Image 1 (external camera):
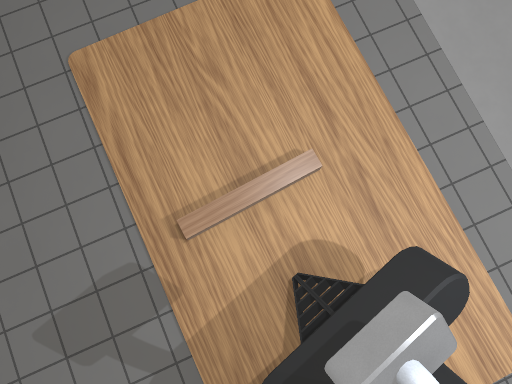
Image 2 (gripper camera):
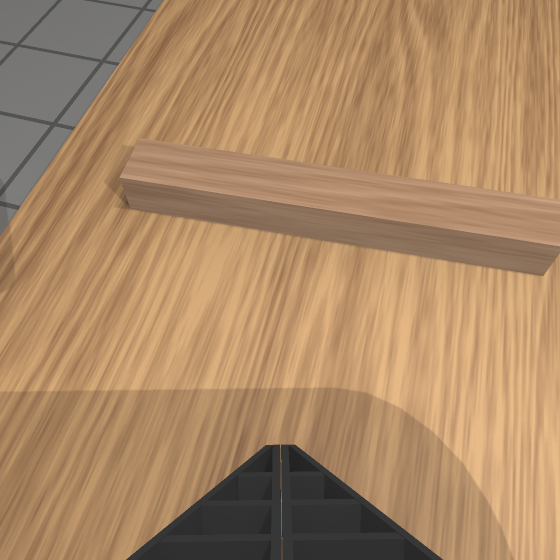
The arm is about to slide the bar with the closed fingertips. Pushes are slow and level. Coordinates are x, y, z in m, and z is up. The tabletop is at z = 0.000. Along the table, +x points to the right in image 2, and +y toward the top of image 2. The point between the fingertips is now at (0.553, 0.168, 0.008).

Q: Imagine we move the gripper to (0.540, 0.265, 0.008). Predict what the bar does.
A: It slides, and turns clockwise by about 20° (seen from above).
